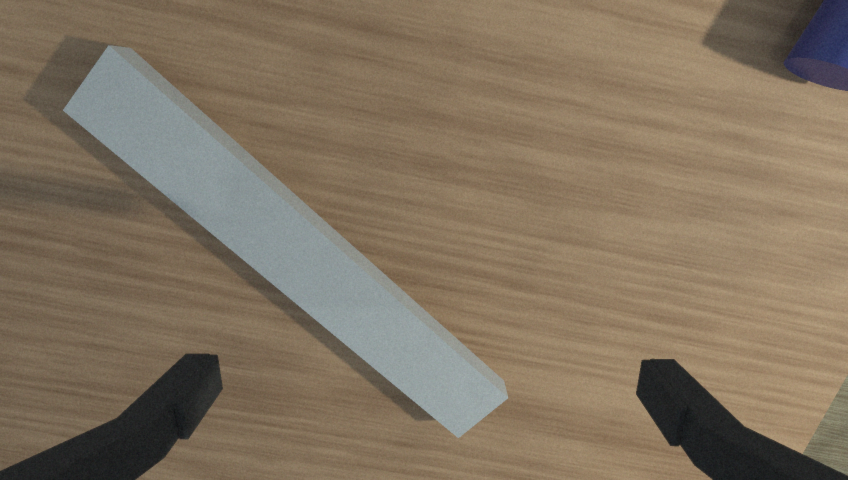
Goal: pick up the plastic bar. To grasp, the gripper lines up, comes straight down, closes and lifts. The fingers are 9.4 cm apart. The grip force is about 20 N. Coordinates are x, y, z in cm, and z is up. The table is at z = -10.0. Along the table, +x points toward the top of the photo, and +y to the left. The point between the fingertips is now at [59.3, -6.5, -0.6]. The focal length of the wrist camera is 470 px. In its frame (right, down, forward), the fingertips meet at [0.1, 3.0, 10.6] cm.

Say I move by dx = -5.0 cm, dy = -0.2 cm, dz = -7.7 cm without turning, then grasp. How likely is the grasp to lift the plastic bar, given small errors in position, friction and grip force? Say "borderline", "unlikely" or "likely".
unlikely

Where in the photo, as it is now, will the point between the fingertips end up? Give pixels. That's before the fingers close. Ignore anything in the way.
[434, 368]

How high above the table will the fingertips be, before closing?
1.7 cm

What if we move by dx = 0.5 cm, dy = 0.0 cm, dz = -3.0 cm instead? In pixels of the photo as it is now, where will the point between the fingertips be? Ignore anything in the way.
[429, 297]

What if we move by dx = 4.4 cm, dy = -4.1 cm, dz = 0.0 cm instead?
[639, 183]

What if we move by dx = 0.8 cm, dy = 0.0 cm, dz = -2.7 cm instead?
[429, 292]

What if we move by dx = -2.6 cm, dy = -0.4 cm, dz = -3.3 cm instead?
[440, 383]

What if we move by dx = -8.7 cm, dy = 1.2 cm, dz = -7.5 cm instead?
[400, 444]

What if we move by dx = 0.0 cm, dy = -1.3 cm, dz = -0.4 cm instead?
[485, 364]

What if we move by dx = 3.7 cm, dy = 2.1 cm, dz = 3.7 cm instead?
[265, 292]
